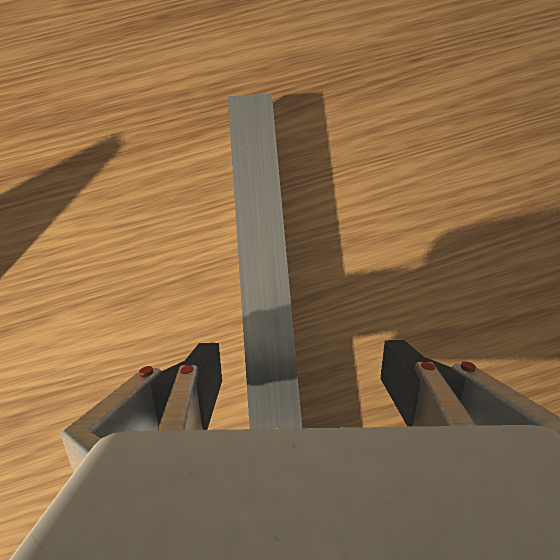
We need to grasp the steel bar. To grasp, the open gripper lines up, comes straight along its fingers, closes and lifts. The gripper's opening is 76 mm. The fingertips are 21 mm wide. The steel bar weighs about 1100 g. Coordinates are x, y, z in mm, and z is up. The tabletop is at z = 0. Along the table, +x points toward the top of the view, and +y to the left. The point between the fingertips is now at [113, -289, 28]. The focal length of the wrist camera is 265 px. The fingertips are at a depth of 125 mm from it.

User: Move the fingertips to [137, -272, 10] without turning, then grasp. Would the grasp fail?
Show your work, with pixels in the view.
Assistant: Open fingertips: [197, 312] and [335, 310]
Their height above the table: 10 mm
Way in: clear.
The fingers overlap it by 22 mm from their tips.
Width at the pads: 26 mm
Once gripped, the pads press on it head-on.
Weight: about 1100 g
Center of mass: [267, 300]
The pads can hold that.
Answer: No

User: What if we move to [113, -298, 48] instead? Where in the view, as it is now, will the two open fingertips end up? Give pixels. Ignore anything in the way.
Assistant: [232, 370] and [424, 367]
